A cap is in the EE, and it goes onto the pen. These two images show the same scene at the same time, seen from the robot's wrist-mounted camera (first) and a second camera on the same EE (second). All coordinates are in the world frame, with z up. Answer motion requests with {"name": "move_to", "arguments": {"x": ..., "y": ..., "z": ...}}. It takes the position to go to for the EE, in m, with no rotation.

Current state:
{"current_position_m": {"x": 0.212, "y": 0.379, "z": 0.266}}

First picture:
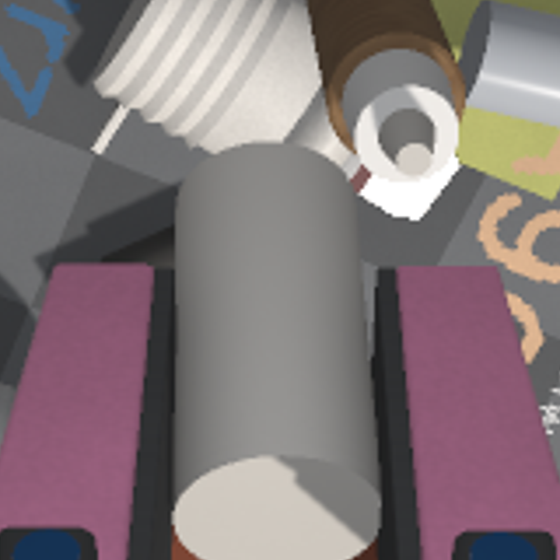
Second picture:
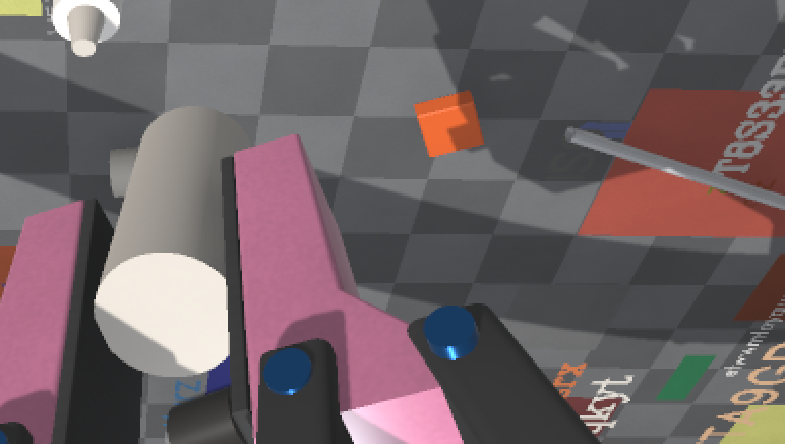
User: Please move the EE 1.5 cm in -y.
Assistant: {"name": "move_to", "arguments": {"x": 0.212, "y": 0.364, "z": 0.266}}
